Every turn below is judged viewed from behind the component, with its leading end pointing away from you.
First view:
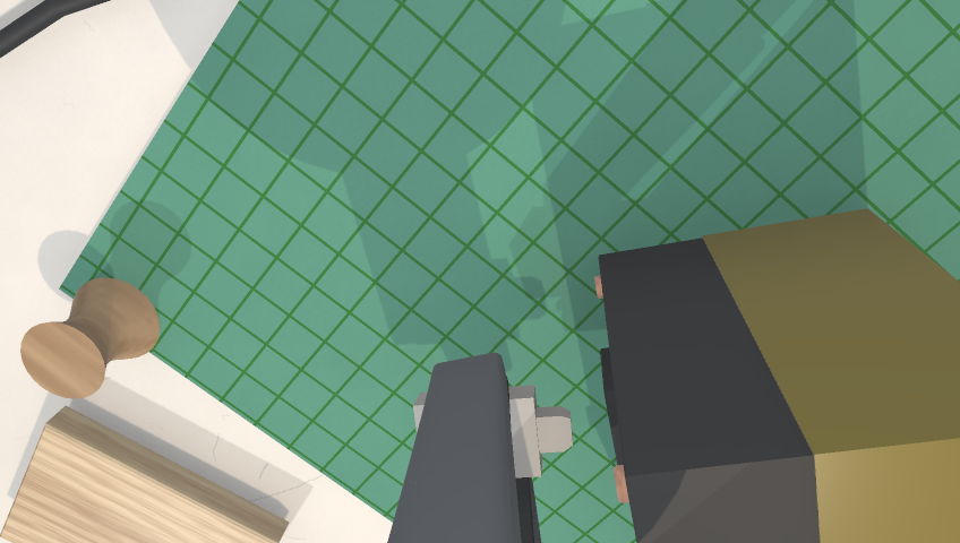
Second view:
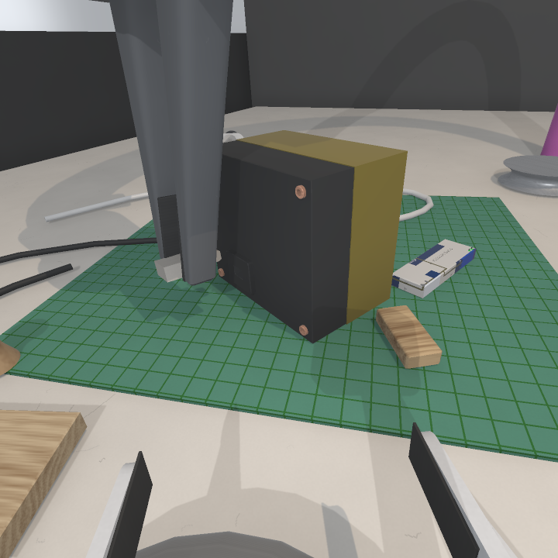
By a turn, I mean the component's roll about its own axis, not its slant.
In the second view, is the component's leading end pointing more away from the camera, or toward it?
away
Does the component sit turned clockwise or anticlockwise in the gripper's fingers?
anticlockwise
